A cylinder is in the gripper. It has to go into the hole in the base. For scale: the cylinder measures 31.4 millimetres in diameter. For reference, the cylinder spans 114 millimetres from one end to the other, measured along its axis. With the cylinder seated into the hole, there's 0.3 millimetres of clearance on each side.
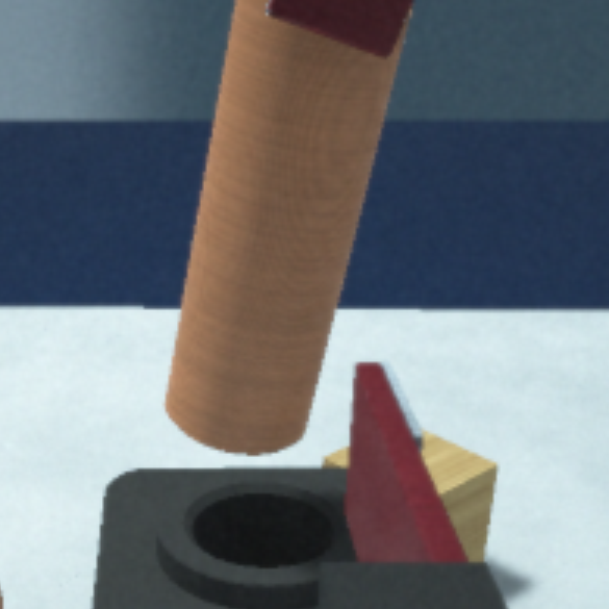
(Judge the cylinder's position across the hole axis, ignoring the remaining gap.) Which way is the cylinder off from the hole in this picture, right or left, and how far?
Left, 7.1 mm
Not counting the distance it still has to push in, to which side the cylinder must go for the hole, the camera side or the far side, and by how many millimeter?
To the camera side, 3.1 mm.
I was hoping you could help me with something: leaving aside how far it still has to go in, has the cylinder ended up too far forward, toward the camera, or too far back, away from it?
back
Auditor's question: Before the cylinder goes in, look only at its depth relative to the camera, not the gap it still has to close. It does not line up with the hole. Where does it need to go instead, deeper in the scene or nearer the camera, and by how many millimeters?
Nearer the camera, 3.1 mm
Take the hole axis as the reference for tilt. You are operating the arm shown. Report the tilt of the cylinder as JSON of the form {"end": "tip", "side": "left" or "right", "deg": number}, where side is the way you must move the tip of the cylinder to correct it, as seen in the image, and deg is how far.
{"end": "tip", "side": "right", "deg": 10}
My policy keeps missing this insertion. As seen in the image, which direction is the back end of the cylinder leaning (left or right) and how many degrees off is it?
Right, 10 degrees
